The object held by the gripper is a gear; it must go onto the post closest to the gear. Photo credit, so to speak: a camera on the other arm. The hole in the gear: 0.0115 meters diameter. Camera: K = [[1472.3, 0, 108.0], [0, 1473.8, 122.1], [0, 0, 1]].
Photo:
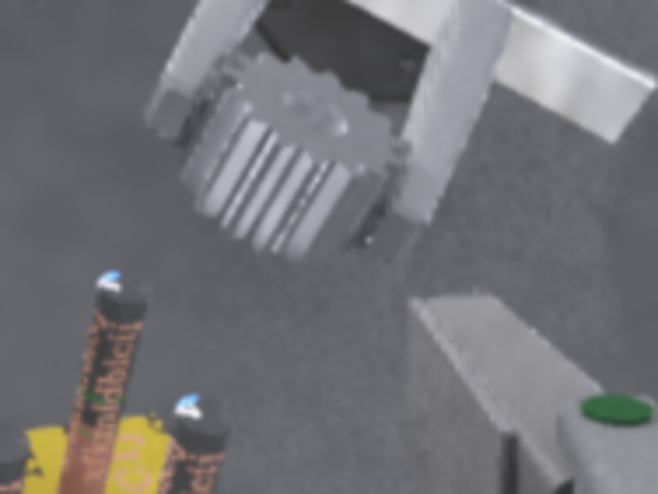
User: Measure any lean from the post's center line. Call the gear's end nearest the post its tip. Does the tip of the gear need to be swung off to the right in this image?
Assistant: Yes.
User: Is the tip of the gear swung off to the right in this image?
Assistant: No.
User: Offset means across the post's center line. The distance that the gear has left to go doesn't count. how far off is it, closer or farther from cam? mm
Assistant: farther, 5.7 mm
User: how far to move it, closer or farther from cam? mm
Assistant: closer, 5.7 mm
